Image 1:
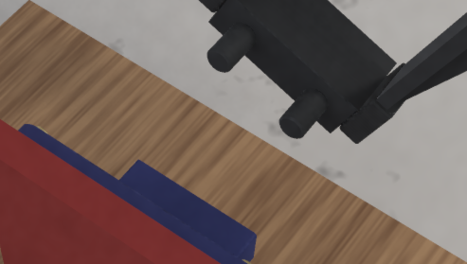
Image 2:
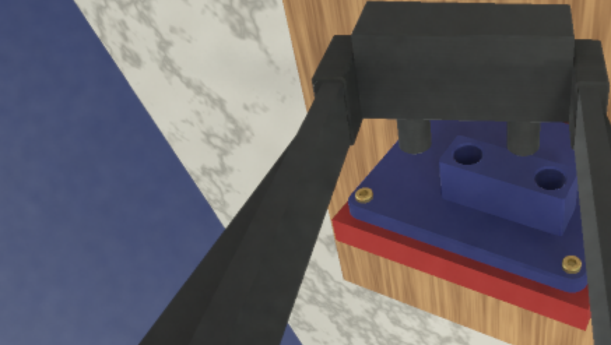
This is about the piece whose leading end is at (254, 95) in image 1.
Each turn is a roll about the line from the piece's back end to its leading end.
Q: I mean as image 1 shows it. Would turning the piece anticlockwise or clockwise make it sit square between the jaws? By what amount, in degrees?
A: 0.0°

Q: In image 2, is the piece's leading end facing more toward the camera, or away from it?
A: Away
